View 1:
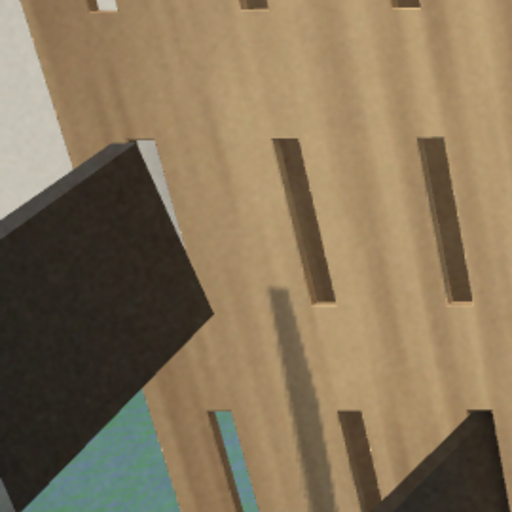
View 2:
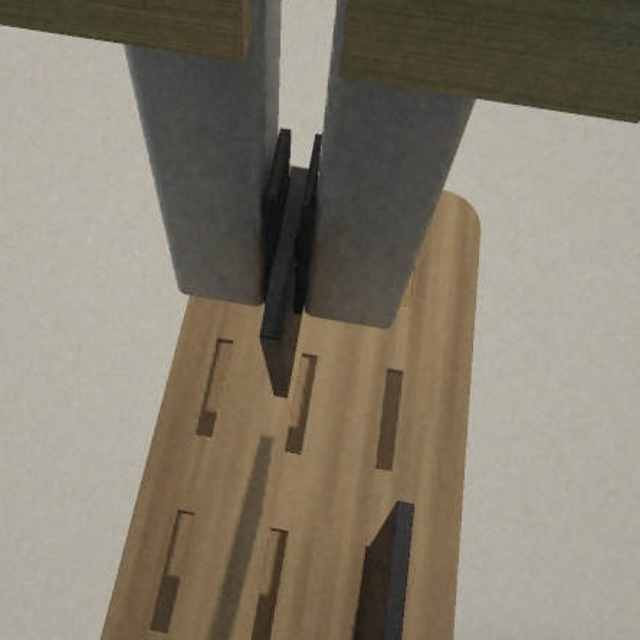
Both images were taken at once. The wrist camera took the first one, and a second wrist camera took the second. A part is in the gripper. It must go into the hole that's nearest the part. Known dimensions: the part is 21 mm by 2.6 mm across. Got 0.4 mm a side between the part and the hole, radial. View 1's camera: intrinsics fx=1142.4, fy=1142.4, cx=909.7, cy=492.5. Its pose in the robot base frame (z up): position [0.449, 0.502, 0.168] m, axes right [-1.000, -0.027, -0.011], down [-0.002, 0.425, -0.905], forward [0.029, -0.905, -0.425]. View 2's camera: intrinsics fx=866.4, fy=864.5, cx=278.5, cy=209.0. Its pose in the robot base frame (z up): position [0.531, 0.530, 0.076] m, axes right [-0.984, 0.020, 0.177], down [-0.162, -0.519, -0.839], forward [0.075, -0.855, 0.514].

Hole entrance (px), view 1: (304, 225)
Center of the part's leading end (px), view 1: (166, 232)
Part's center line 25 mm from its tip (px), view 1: (30, 349)
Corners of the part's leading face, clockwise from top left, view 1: (113, 142), (137, 141), (215, 313), (193, 313)
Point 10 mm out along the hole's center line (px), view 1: (264, 242)
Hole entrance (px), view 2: (301, 402)
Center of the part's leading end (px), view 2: (290, 342)
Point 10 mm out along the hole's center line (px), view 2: (303, 386)
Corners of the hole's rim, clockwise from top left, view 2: (302, 353), (317, 356), (300, 454), (284, 451)
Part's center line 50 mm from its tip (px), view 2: (288, 285)
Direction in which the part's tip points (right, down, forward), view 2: [0.02, 0.30, 0.95]
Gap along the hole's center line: 21.8 mm
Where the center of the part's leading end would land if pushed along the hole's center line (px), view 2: (286, 381)
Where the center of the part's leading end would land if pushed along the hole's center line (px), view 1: (268, 195)
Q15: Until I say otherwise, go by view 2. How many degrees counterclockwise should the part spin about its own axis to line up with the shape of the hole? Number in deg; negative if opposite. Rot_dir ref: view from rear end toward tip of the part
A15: 0
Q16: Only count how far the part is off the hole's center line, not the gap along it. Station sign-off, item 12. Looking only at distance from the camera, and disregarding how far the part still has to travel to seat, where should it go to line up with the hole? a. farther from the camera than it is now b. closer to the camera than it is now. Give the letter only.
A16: b
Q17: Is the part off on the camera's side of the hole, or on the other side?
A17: the other side
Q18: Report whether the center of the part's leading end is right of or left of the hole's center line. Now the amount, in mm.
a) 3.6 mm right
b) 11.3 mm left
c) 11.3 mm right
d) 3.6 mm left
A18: d
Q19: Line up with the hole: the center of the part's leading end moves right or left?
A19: Right
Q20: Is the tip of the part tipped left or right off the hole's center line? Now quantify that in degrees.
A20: Right, 1 degree
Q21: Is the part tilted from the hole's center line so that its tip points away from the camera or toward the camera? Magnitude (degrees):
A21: Away, 14 degrees
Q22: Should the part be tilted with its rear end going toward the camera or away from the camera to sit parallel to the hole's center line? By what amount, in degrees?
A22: Away, 14 degrees
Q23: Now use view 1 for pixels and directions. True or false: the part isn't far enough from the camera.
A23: False
